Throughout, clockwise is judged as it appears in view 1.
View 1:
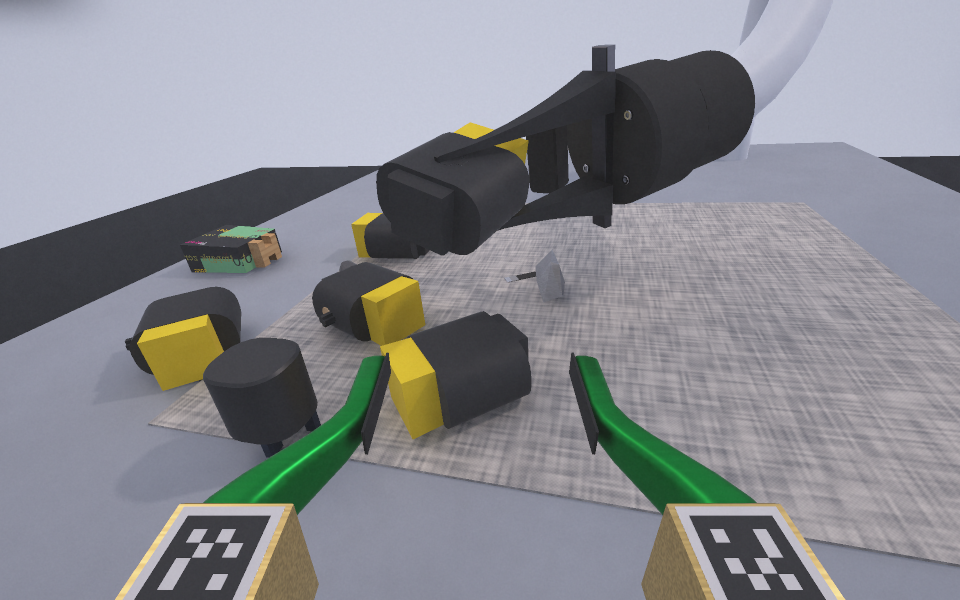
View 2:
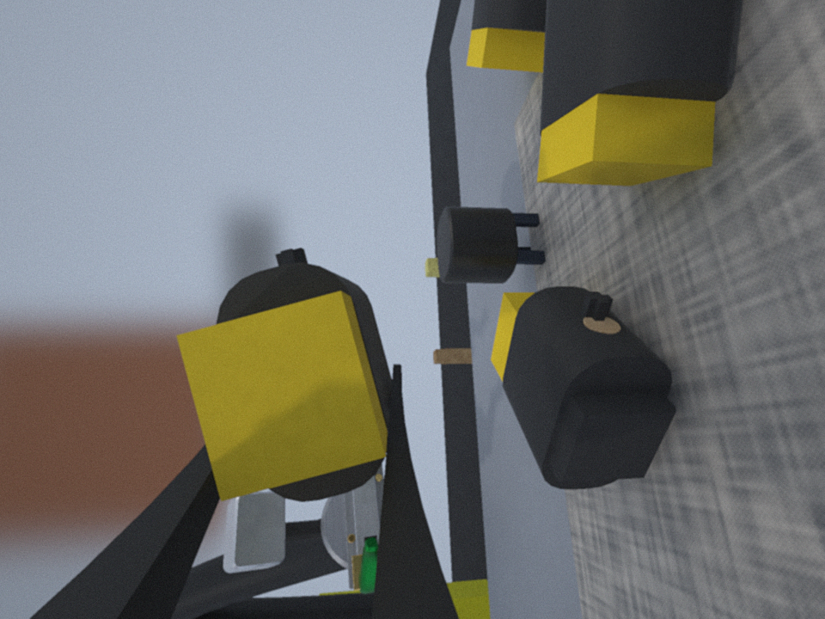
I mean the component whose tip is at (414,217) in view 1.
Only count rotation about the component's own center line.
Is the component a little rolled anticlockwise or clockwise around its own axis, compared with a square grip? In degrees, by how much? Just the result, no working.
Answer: 15 degrees clockwise
